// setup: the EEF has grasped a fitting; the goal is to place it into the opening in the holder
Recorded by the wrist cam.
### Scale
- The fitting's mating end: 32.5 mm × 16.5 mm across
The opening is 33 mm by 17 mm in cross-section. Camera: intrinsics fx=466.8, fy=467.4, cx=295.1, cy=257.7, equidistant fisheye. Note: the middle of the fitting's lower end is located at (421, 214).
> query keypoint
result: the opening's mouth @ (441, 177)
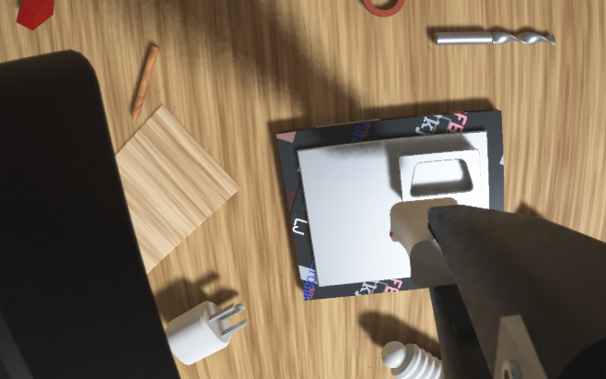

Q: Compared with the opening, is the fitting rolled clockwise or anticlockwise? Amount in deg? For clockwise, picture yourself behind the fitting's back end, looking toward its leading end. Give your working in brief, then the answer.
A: Across its leading end, its midline runs from (393, 216) to (449, 211)
Matched to the opening, that would run from (393, 217) to (448, 210)
So it's rolled about 1° clockwise
=> clockwise, 1°

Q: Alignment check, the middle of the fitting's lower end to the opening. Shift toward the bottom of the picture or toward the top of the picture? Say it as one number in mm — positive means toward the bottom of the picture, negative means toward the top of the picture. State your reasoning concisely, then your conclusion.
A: Leading end at (421, 214), opening at (441, 177)
Gap along the axis ≈ 29.7 mm
Pushed straight in, it lands at (412, 195)
Its miss has a component of 19.4 px toward the bottom of the picture
Scale that way ≈ 1.87 px/mm
Offset = 19.4 / 1.87 = 10.4 mm
=> -10.4

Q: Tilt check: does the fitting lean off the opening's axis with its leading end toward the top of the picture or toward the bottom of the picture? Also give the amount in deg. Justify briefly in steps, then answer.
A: Leading end at (421, 214)
10 mm back along its center line: (426, 221)
If it were straight, that would be at (425, 221)
The difference has a component of 0.4 px toward the top of the picture
At about 2.16 px/mm, that's 0.4 / 2.16 = 0.2 mm
Its back end leans asin(0.2 / 10) = 1° that way, so its leading end points toward the bottom of the picture
=> down, 1°
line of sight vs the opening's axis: 19°
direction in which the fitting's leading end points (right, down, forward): [0.04, -0.40, 0.92]
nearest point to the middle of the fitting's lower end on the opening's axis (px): (454, 194)
